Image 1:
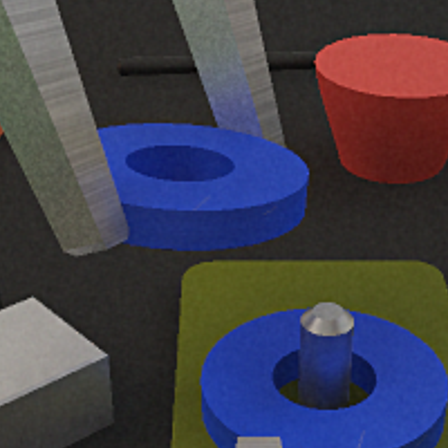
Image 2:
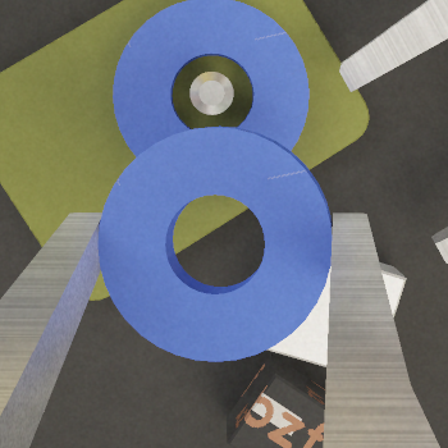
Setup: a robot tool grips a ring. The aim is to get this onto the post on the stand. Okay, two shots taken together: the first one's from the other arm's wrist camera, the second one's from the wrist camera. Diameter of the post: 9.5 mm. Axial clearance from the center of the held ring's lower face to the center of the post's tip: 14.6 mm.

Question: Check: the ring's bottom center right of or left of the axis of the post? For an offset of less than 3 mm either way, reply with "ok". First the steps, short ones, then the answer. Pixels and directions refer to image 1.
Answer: Bottom at (178, 200), post at (327, 311)
Gap along the axis ≈ 14.6 mm
Pushed straight on, it lands at (181, 269)
Its miss has a component of 146.9 px left
Scale that way ≈ 5.54 px/mm
Offset = 146.9 / 5.54 = 26.5 mm
Answer: Left

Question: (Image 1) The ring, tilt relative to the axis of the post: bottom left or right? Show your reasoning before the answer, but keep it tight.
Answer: Bottom at (178, 200)
10 mm back along its center line: (181, 146)
If it were straight, that would be at (176, 149)
The difference has a component of 3.9 px right
At about 5.78 px/mm, that's 3.9 / 5.78 = 0.7 mm
Its tail end leans asin(0.7 / 10) = 4° that way, so its bottom points left
Answer: Left

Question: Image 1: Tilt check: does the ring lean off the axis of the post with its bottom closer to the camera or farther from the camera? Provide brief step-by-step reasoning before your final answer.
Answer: Bottom at (178, 200)
10 mm back along its center line: (181, 146)
If it were straight, that would be at (176, 149)
The difference has a component of 3.3 px farther from the camera
At about 2.55 px/mm, that's 3.3 / 2.55 = 1.3 mm
Its tail end leans asin(1.3 / 10) = 7° that way, so its bottom points closer to the camera
Answer: Closer

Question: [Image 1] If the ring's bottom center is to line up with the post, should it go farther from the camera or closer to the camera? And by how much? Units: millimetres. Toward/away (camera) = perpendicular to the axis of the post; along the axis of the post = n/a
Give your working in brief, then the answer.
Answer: Bottom at (178, 200), post at (327, 311)
Gap along the axis ≈ 14.6 mm
Pushed straight on, it lands at (181, 269)
Its miss has a component of 40.3 px farther from the camera
Scale that way ≈ 3.01 px/mm
Offset = 40.3 / 3.01 = 13.4 mm
Answer: Closer, 13.4 mm
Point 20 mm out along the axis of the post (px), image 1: (333, 210)
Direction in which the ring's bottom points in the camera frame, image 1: [-0.08, 0.89, 0.45]
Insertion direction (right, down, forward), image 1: [-0.01, 0.83, 0.56]
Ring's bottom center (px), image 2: (220, 239)
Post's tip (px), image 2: (211, 93)
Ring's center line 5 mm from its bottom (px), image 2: (216, 242)
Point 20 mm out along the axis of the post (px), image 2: (210, 90)
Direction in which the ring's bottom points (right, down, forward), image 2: [0.01, -0.01, 1.00]
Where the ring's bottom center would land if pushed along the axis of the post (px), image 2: (220, 229)
